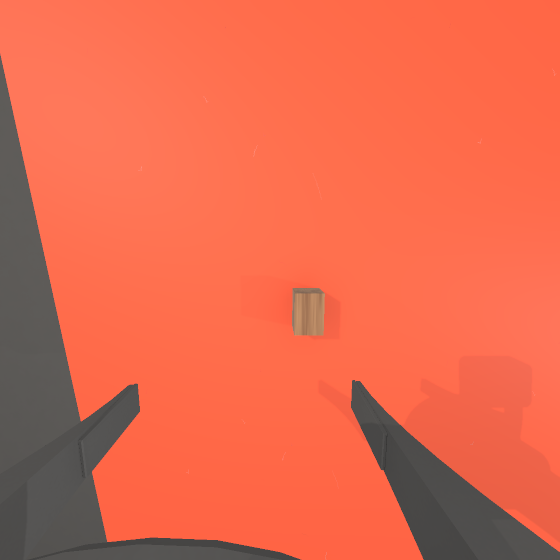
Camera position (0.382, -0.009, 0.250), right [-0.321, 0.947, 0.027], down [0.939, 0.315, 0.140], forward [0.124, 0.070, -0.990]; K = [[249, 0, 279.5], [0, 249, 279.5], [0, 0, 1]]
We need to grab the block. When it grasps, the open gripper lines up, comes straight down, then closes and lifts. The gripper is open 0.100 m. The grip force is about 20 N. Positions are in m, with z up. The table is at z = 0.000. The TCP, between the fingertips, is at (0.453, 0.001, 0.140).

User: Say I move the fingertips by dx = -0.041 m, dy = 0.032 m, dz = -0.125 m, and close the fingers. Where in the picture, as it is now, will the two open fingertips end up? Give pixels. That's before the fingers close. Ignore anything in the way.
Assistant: (253, 289) and (357, 288)

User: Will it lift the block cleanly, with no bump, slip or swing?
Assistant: Yes
